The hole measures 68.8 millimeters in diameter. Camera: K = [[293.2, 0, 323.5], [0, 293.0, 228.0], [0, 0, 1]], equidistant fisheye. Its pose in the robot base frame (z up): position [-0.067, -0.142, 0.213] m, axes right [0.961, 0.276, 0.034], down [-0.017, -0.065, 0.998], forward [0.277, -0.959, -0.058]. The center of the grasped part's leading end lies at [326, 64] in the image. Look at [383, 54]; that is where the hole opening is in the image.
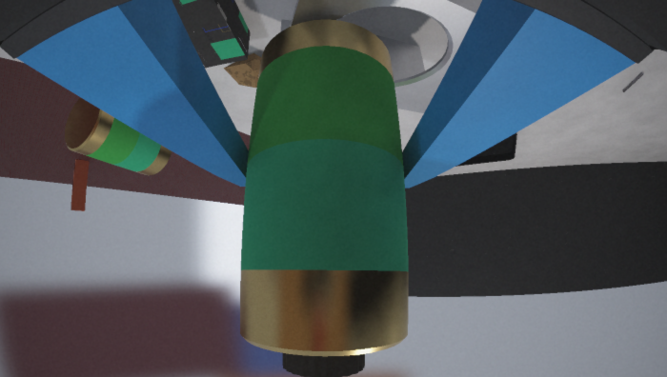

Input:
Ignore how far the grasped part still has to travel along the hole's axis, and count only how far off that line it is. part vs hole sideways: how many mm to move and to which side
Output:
29.9 mm, right
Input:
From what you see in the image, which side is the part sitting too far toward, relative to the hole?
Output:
The left
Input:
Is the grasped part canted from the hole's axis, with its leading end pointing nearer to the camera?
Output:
No
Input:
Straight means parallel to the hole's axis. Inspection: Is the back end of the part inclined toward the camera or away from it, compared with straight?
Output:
The back end is inclined 7.2° toward the camera.
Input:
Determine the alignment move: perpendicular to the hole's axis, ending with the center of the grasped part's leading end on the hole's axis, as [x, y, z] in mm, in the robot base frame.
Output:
[28.1, 10.4, 0.0]
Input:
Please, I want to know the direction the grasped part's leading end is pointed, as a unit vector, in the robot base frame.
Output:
[0.07, -0.10, -0.99]
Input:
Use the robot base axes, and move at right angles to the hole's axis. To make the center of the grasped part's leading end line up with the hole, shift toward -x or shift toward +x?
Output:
+x
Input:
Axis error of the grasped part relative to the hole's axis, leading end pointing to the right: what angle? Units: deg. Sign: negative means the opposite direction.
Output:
1.4
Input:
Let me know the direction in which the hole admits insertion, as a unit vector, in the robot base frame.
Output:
[0.00, 0.00, -1.00]
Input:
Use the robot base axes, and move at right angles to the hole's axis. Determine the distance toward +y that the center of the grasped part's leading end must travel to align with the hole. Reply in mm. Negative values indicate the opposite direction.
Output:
10.4
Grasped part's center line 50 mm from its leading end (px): [325, 151]
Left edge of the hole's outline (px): [317, 59]
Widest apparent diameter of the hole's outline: 132 px
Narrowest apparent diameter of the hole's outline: 76 px
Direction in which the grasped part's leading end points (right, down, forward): [0.01, -0.98, 0.18]
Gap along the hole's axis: 5.6 mm
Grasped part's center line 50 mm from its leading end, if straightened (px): [330, 155]
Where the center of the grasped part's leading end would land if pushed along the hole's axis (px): [325, 56]
